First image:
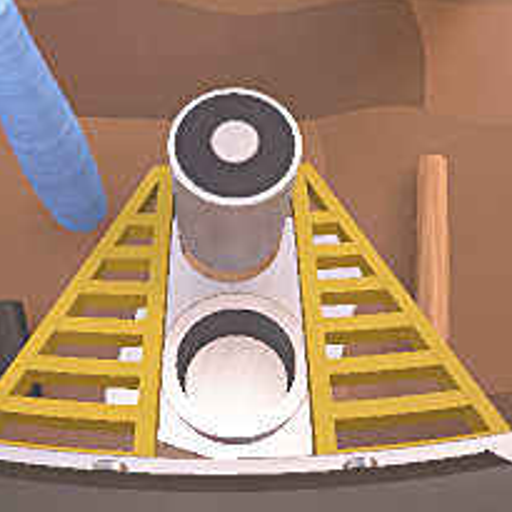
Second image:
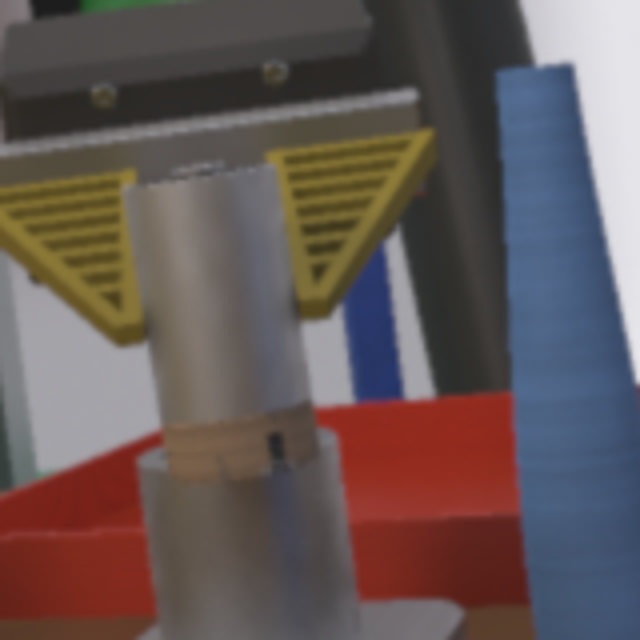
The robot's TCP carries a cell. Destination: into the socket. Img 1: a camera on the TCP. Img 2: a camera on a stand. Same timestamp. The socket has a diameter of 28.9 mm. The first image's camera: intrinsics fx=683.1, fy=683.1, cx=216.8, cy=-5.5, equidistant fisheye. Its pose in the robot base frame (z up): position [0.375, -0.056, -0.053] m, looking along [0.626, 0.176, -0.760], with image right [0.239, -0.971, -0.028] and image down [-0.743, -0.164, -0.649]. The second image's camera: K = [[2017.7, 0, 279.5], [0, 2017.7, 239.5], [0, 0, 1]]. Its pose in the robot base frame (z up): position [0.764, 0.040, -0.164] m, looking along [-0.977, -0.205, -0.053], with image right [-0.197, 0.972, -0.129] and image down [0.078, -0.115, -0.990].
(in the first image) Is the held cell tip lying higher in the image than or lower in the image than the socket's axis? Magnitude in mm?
higher, 33.4 mm
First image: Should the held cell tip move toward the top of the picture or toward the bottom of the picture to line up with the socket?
down
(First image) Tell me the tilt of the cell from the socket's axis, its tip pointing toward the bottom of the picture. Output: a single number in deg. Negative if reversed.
0.6
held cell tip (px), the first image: (230, 235)
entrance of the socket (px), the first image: (235, 364)
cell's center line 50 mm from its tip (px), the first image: (234, 143)
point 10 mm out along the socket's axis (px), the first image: (235, 357)
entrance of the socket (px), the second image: (236, 446)
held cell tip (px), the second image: (245, 466)
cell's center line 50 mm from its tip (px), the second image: (198, 174)
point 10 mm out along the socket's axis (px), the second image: (229, 393)
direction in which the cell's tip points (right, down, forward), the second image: [0.16, 0.99, 0.06]
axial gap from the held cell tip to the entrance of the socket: 1.4 mm
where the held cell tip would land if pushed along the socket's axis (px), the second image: (246, 474)
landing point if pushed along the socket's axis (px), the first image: (230, 237)
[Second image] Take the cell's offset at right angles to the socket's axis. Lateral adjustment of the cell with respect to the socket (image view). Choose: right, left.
Left
